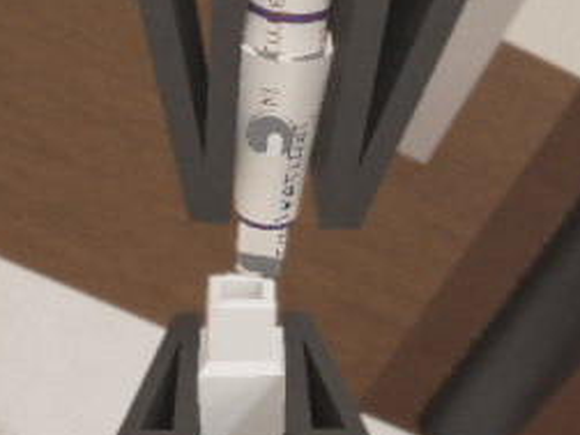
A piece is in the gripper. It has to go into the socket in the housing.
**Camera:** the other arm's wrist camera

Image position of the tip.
(259, 270)
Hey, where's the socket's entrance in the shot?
(241, 289)
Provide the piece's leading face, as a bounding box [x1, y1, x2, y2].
[243, 261, 275, 280]
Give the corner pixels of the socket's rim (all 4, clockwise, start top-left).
(220, 280), (262, 279), (263, 298), (219, 299)
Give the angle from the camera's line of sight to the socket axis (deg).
55 degrees
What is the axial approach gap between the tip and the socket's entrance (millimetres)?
8.9 mm
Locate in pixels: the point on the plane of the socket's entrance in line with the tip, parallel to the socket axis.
(258, 336)
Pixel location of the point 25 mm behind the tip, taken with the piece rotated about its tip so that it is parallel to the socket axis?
(261, 31)
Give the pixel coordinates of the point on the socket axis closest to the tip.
(240, 225)
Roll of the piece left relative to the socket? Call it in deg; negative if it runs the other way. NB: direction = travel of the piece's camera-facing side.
+10
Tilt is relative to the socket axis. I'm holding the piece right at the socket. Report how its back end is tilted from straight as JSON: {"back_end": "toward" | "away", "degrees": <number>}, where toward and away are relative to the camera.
{"back_end": "toward", "degrees": 8}
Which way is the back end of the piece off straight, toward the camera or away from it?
Toward the camera, by 8°.
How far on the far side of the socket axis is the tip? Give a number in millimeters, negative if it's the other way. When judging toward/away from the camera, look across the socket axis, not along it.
-9.4
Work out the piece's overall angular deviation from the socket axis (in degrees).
9 degrees
